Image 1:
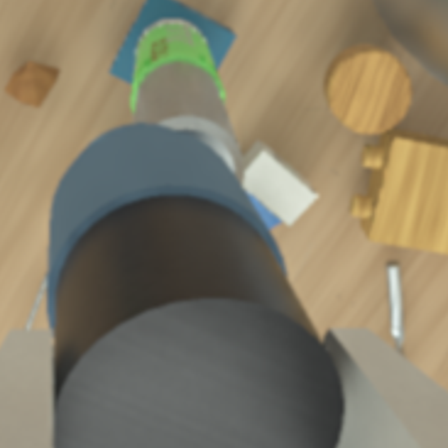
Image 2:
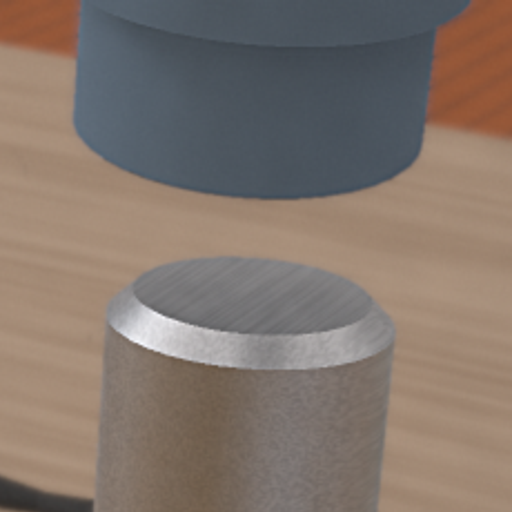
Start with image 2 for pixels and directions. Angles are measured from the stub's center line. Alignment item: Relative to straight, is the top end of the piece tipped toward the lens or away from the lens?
The top end is tipped 6° toward the lens.
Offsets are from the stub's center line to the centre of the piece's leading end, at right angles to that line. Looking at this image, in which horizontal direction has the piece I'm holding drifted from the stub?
To the left.
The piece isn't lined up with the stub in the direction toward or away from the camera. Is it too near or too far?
Too far
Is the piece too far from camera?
Yes
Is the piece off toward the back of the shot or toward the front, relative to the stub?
Toward the back
